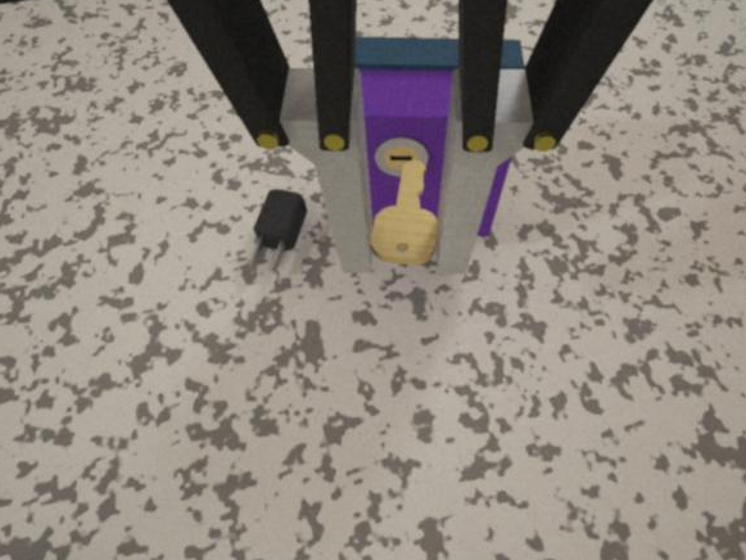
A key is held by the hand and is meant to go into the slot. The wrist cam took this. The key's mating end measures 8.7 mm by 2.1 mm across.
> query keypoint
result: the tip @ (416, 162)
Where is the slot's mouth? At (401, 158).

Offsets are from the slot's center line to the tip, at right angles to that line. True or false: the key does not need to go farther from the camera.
False
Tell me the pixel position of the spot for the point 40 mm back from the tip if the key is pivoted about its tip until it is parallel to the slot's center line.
(416, 252)
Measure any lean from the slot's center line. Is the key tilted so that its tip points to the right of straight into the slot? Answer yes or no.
yes
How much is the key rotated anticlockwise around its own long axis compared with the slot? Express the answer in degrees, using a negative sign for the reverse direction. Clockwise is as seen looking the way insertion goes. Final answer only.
0.9
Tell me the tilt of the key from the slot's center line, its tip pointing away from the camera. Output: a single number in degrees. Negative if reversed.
2.1
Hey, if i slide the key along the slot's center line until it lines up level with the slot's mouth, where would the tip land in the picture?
(416, 113)
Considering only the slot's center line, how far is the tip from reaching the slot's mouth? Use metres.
0.0260 m
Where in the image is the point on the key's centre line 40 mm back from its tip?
(402, 249)
